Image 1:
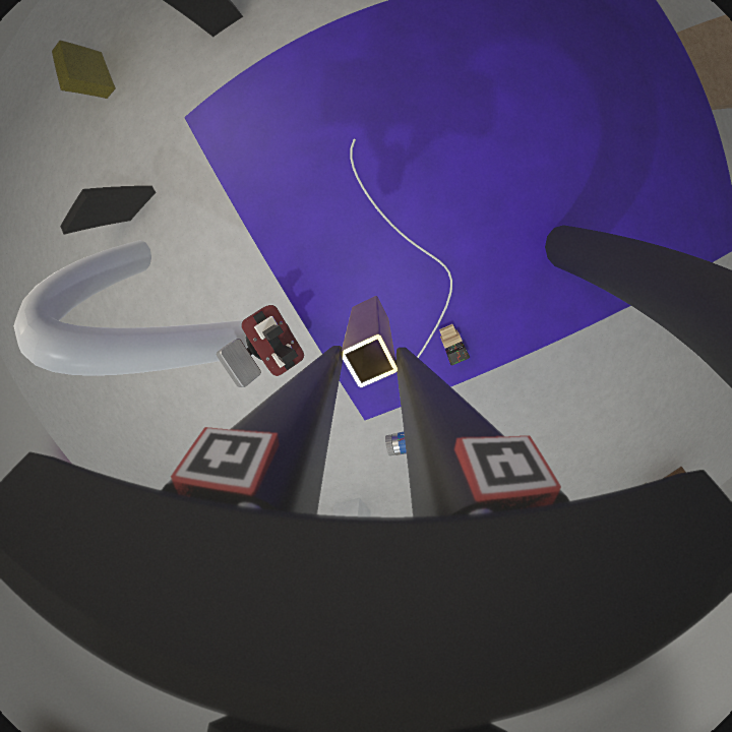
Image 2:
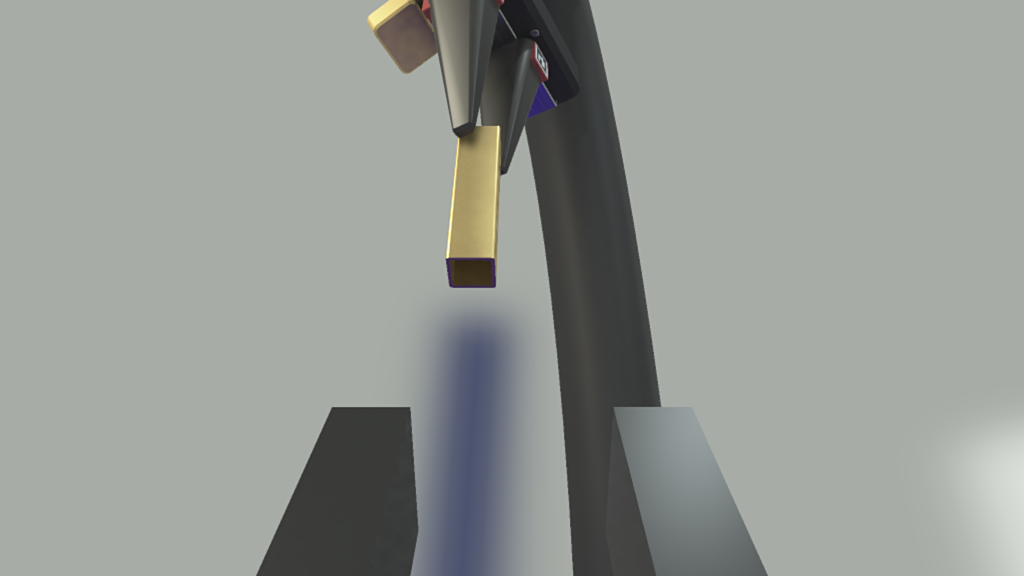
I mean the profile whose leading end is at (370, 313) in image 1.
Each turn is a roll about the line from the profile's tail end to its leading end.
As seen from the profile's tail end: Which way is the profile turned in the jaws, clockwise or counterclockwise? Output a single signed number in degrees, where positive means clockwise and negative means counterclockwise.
-28
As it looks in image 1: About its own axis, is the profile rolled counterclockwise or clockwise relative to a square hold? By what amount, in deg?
counterclockwise, 28°
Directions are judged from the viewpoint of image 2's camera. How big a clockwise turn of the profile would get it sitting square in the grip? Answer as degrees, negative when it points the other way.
-28
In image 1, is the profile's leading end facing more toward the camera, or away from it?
away
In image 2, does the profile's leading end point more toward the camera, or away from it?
toward
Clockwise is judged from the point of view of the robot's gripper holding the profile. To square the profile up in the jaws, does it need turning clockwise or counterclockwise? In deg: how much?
clockwise, 28°
